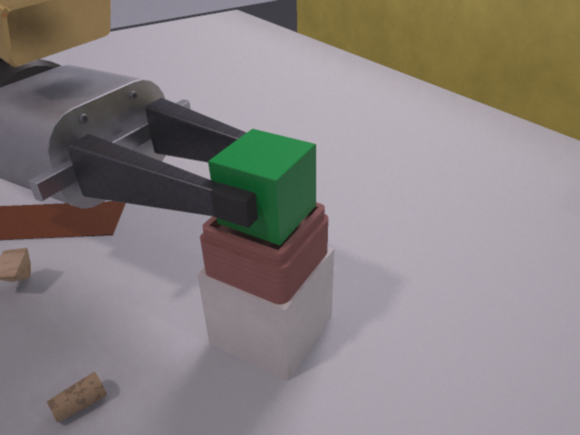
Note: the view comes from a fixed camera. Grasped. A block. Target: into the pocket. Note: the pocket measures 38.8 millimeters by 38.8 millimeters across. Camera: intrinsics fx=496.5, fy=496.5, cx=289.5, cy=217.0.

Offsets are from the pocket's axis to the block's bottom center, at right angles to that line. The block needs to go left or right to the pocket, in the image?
Left
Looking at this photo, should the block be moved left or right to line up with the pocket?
It should be moved left.
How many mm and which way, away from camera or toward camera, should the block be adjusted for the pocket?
1.9 mm away from the camera.
